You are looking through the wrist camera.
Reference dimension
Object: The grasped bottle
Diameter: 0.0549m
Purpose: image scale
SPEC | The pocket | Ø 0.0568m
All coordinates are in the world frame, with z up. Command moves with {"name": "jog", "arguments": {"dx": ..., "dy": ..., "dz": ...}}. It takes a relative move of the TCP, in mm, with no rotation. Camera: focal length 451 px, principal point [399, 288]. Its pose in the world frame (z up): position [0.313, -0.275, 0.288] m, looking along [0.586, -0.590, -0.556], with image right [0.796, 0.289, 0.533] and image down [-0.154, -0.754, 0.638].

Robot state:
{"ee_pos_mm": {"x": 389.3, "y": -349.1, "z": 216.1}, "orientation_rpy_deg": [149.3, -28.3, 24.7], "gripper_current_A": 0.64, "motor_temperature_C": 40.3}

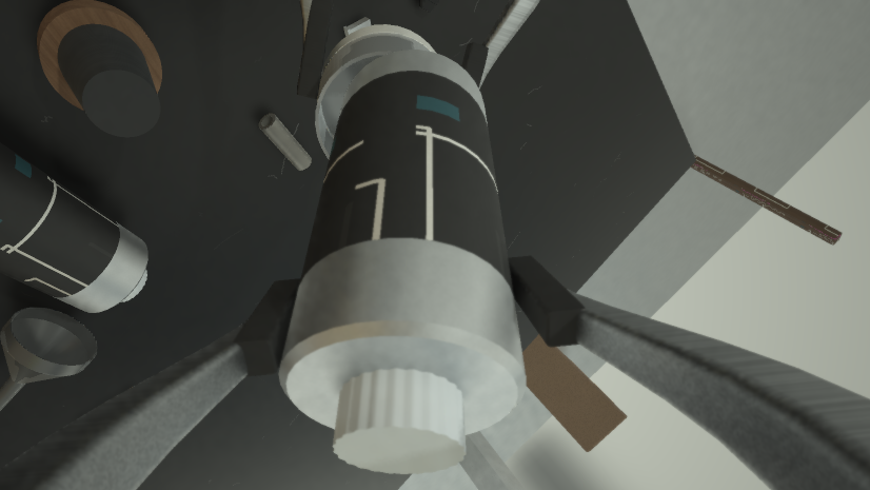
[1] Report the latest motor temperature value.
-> 40.3 C
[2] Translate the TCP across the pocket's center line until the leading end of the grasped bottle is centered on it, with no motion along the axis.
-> {"name": "jog", "arguments": {"dx": -5.0, "dy": -11.4, "dz": -4.2}}
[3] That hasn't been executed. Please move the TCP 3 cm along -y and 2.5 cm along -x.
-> {"name": "jog", "arguments": {"dx": -25.0, "dy": -30.0, "dz": 0.0}}
